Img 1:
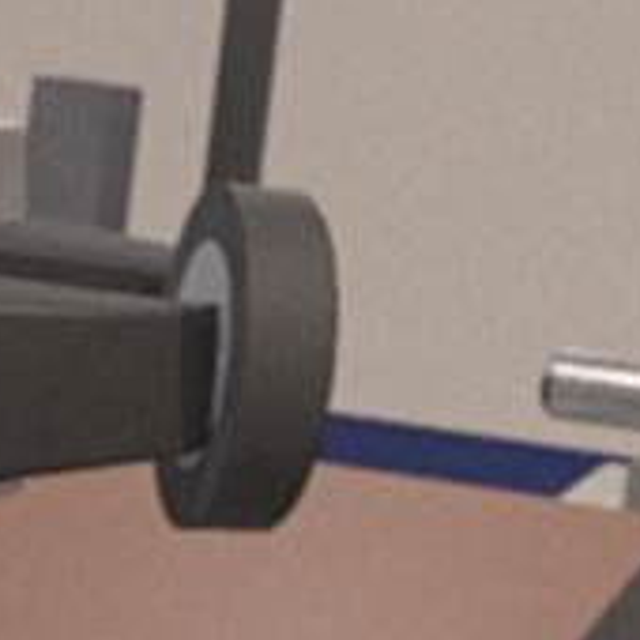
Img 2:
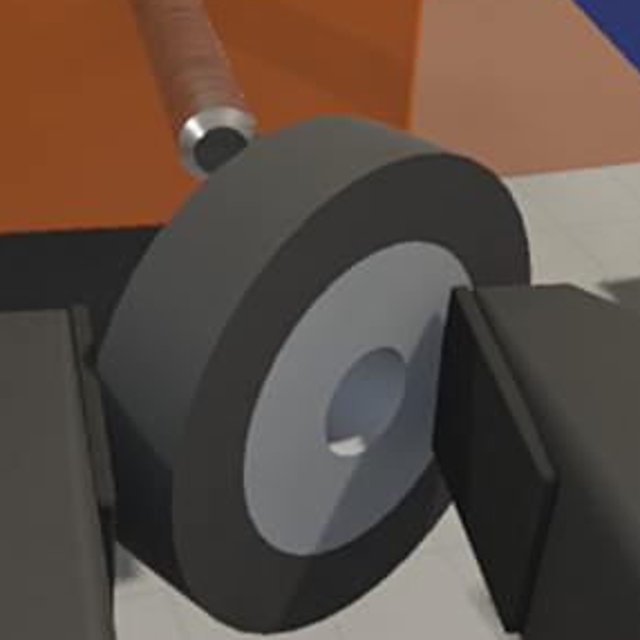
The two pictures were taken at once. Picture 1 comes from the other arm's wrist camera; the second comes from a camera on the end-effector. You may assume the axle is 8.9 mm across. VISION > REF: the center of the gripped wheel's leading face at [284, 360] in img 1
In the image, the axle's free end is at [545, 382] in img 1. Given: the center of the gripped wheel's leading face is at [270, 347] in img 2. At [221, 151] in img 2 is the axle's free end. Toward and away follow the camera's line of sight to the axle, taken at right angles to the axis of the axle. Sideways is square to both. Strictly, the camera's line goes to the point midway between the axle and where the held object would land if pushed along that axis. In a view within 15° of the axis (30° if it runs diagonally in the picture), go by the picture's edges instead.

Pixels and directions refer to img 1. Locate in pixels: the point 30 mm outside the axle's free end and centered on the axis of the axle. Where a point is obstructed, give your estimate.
[309, 348]
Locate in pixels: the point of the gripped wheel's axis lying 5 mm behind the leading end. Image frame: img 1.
[243, 357]
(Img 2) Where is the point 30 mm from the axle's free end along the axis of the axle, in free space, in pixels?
[279, 303]
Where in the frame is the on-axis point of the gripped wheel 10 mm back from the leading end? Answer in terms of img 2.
[359, 397]
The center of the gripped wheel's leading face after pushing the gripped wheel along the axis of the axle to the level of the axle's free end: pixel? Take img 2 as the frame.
[207, 170]
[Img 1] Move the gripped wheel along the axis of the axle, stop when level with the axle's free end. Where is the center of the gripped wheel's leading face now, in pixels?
[545, 398]
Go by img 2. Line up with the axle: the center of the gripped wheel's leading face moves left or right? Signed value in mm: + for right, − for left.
+2.0
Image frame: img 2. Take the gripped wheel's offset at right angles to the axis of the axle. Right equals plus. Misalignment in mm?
-2.0 mm
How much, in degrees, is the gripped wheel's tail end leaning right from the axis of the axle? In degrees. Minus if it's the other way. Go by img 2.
+33
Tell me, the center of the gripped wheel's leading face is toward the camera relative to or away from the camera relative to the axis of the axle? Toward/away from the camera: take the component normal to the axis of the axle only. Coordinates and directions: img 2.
away
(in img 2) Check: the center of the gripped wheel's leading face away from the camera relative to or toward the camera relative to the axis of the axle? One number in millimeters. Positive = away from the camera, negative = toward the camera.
+1.7
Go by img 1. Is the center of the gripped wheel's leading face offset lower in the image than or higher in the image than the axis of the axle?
lower
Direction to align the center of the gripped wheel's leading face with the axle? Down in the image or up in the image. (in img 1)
up
